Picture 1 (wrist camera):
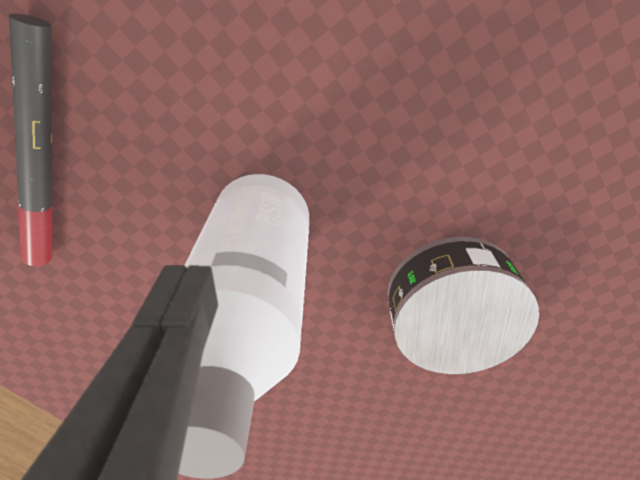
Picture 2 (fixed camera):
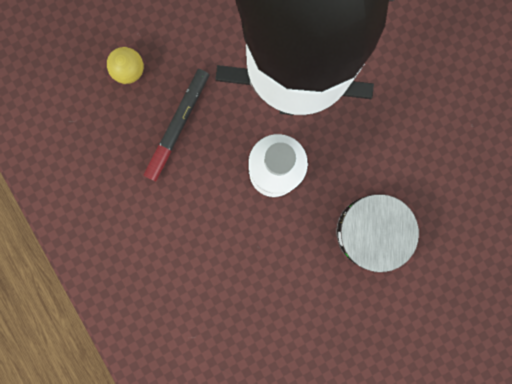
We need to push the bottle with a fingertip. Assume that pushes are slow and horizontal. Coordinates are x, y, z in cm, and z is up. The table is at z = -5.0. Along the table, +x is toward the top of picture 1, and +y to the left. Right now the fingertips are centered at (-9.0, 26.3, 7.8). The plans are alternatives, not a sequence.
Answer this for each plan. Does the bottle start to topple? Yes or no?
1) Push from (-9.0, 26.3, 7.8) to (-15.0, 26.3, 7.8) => Yes
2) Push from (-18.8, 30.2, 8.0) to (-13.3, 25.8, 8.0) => Yes
